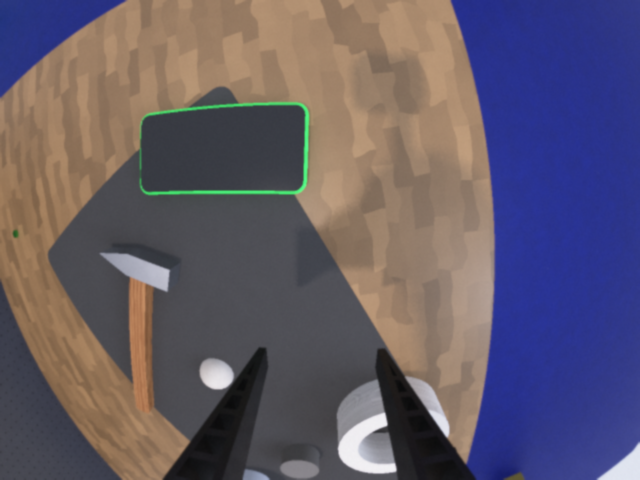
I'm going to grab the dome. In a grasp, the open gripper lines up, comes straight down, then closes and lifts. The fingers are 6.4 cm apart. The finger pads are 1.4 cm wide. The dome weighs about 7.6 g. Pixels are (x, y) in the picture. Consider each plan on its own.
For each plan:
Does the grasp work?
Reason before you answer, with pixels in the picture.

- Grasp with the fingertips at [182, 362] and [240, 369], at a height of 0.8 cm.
Way in: clear.
The fingers overlap it by 0.9 cm from their tips.
They meet a corner or a slope.
That's too steep for friction to hold.
Answer: No

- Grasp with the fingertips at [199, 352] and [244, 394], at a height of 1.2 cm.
Way in: clear.
The fingers overlap it by 0.5 cm from their tips.
They meet a corner or a slope.
That's too steep for friction to hold.
Answer: No
